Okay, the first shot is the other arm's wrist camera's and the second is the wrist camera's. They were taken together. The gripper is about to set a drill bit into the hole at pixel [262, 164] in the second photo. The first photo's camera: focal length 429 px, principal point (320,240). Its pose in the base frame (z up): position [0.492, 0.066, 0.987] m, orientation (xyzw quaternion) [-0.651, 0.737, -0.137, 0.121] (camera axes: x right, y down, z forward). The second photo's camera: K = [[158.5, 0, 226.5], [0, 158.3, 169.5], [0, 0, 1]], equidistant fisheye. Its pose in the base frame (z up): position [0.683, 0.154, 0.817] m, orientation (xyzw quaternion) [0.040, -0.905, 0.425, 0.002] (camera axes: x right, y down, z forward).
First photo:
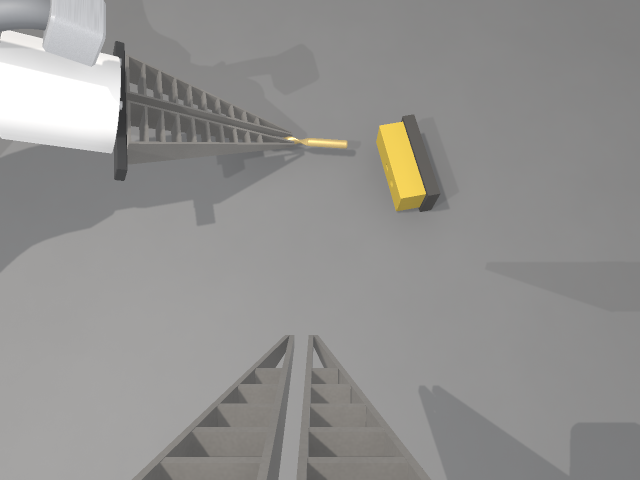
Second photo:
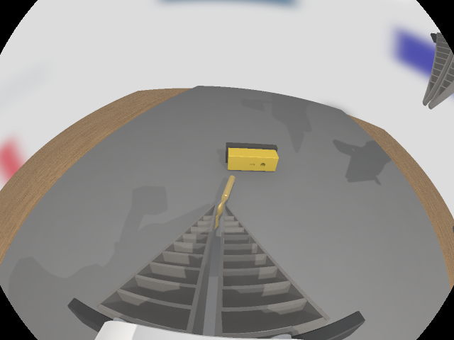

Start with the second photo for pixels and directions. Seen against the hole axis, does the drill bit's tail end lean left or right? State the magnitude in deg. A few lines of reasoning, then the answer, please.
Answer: Leading end at (232,177)
50 mm back along its center line: (219,211)
If it were straight, that would be at (233,213)
The difference has a component of 13.7 px left
At about 1.07 px/mm, that's 13.7 / 1.07 = 12.8 mm
Its tail end leans asin(12.8 / 50) = 15° that way, so its leading end points right
Answer: 15 degrees left
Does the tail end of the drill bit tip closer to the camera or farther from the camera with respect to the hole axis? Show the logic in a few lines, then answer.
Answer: Leading end at (232,177)
50 mm back along its center line: (219,211)
If it were straight, that would be at (233,213)
The difference has a component of 2.4 px closer to the camera
At about 0.64 px/mm, that's 2.4 / 0.64 = 3.8 mm
Its tail end leans asin(3.8 / 50) = 4° that way, so its leading end points farther from the camera
Answer: closer
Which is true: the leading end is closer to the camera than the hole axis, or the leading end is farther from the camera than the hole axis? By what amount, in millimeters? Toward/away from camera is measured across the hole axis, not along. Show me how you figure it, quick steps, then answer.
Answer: The second photo: leading end at (232,177), hole at (262,164)
The first photo: leading end at (347,144), hole at (391,183)
Let g be the gap along the axis, d the offset away from the second photo's camera, and s the offset to the right in the second photo
s ≈ -38.6 mm
In the second photo it looks 4.1 mm out along the axis: 0.64 g + 0.76 d + 0.11 s = 4.1
In the first photo it looks 29.4 mm out along the axis: 0.97 g + 0.19 d - 0.16 s = 29.4
Solving: g = 26.1 mm, d = -11.0 mm
Answer: 11.0 mm closer
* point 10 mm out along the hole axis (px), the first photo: (378,185)
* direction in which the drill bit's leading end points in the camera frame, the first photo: [1.00, 0.07, -0.02]
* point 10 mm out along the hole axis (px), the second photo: (264,169)
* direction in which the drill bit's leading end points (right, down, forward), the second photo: [0.26, -0.60, 0.75]
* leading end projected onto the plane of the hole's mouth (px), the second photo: (232,163)
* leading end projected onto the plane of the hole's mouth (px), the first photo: (379,139)
